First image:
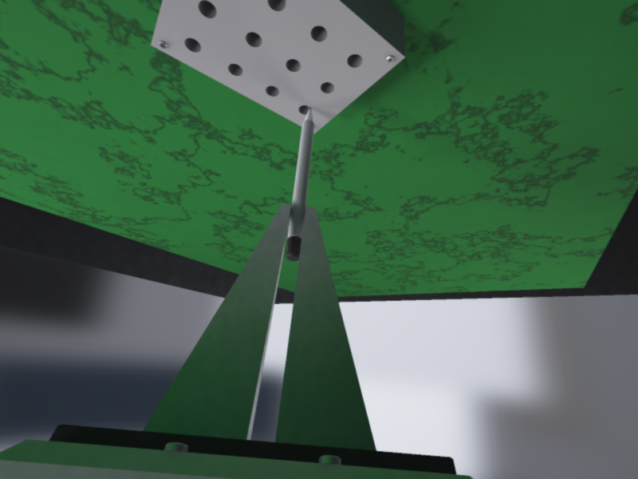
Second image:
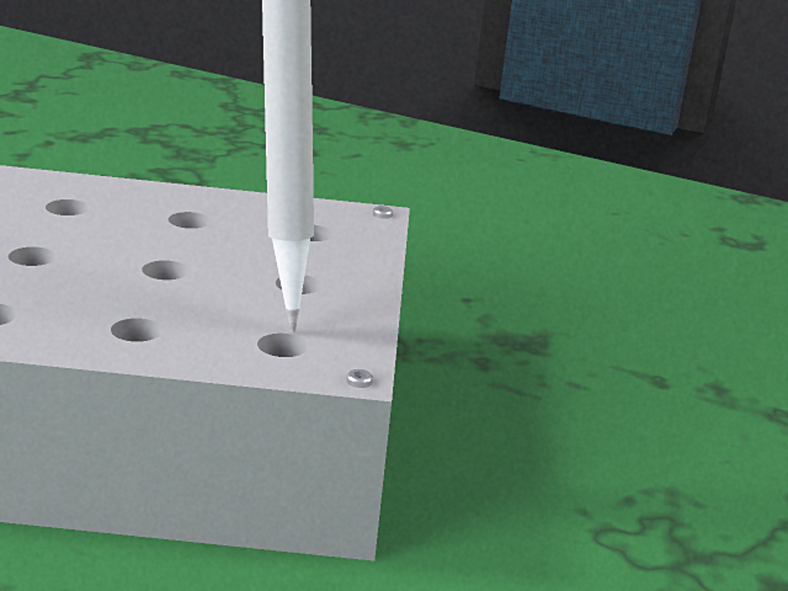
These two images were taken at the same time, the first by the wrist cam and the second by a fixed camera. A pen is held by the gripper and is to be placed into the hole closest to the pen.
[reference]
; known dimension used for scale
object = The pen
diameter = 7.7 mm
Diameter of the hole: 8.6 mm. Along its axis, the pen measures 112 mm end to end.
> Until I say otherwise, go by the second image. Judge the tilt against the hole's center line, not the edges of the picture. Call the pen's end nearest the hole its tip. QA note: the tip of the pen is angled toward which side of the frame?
Right
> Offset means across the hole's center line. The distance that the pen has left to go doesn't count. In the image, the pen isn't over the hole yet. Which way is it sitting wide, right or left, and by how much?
Right, 1.6 mm
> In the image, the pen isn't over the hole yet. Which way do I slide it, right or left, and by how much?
Left, 1.6 mm
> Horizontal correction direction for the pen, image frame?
left
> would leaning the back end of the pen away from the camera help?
no
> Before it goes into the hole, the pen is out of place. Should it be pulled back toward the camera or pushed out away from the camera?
Pulled back
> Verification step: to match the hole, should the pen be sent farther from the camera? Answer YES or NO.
NO
